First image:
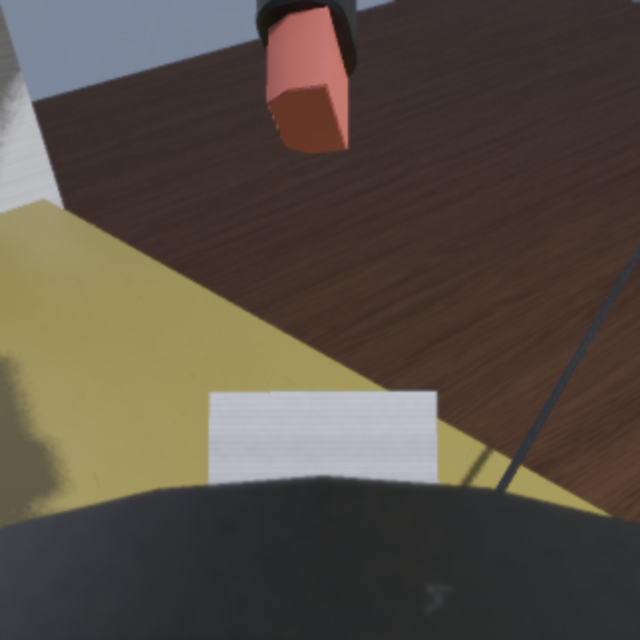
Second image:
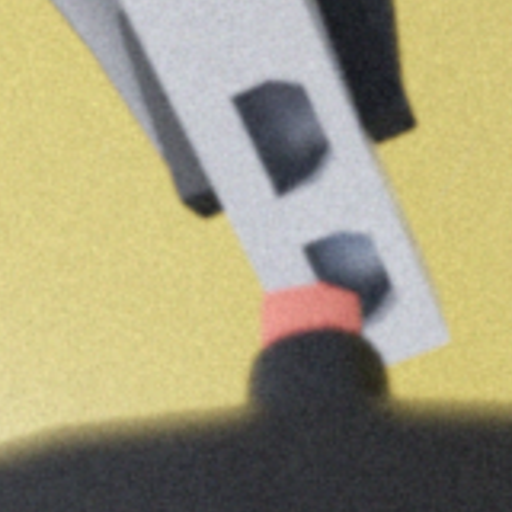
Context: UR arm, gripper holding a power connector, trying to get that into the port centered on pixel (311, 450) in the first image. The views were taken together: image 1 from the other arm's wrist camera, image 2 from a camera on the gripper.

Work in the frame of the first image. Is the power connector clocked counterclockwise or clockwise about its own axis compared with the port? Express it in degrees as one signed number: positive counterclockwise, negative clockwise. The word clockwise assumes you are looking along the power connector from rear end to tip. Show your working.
Across its tip, its midline runs from (276,127) to (337,119)
Matched to the port, that would run from (275,123) to (338,124)
So it's rolled about 12° clockwise
=> -12
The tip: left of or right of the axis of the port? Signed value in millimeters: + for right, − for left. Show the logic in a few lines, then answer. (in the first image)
Tip at (306,123), port at (311,450)
Gap along the axis ≈ 43.2 mm
Pushed straight in, it lands at (307,461)
Its miss has a component of 4.1 px left
Scale that way ≈ 8.71 px/mm
Offset = 4.1 / 8.71 = 0.5 mm
=> -0.5
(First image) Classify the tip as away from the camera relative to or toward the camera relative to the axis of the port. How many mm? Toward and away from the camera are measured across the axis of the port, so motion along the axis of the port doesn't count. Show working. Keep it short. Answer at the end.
The first image: tip at (306,123), port at (311,450)
The second image: tip at (321,347), port at (286,134)
Let g be the gap along the axis, d the offset away from the first image's camera, and s the offset to the right in the first image
s ≈ -0.5 mm
In the first image it looks 41.2 mm out along the axis: 0.98 g - 0.19 d = 41.2
In the second image it looks 18.4 mm out along the axis: 0.29 g + 0.85 d + 0.43 s = 18.4
Solving: g = 43.4 mm, d = 7.1 mm
=> 7.1 mm away
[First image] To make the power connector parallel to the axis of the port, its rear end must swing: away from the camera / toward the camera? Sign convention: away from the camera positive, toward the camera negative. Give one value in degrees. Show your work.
Tip at (306,123)
10 mm back along its center line: (307,54)
If it were straight, that would be at (306,51)
The difference has a component of 3.1 px away from the camera
At about 5.17 px/mm, that's 3.1 / 5.17 = 0.6 mm
Its rear end leans asin(0.6 / 10) = 3° that way, so its tip points toward the camera
=> -3
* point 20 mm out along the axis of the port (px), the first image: (310,278)
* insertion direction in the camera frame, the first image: [0.00, 0.99, -0.13]
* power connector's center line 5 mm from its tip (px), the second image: (323,375)
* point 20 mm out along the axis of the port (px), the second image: (285,193)
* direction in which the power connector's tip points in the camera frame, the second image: [-0.01, -0.55, 0.84]
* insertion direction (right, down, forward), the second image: [0.01, -0.50, 0.87]
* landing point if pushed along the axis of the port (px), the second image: (316,186)
